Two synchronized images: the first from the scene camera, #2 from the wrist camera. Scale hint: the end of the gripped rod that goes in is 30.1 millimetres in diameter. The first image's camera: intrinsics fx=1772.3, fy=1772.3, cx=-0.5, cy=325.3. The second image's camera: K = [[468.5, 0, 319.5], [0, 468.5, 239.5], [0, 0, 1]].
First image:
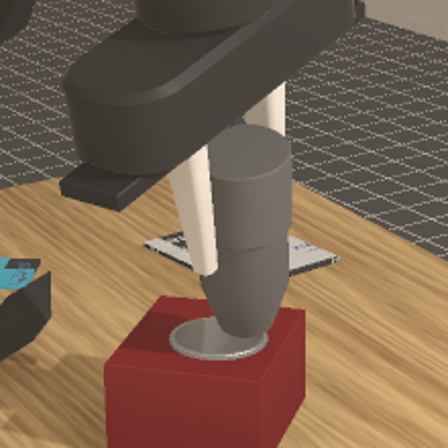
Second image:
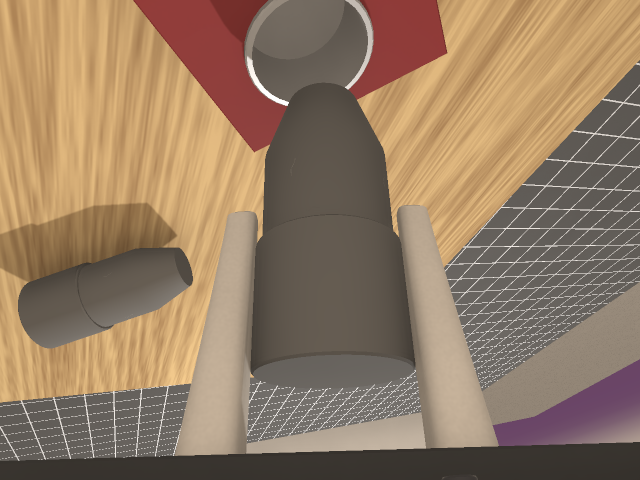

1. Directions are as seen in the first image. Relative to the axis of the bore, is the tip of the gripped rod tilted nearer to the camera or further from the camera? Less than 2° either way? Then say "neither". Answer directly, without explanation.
Further
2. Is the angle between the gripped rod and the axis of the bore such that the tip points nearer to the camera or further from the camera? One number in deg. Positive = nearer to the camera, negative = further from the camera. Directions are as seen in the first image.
-15
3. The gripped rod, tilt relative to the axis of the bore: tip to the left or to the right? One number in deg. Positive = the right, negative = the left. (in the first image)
1
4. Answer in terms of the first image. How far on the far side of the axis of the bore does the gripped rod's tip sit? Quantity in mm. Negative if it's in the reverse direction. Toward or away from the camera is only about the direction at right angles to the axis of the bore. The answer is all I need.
-6.4
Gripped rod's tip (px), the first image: (246, 320)
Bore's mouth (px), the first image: (218, 335)
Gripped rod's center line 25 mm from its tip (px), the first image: (243, 263)
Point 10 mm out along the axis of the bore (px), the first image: (217, 309)
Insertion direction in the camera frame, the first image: [0.06, 0.92, 0.40]
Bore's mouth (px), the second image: (311, 53)
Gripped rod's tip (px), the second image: (323, 109)
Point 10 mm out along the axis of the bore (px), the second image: (320, 76)
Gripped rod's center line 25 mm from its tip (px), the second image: (325, 186)
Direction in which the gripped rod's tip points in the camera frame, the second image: [-0.03, -0.89, 0.46]
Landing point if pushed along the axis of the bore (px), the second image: (315, 90)
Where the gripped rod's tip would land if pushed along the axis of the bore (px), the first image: (246, 342)
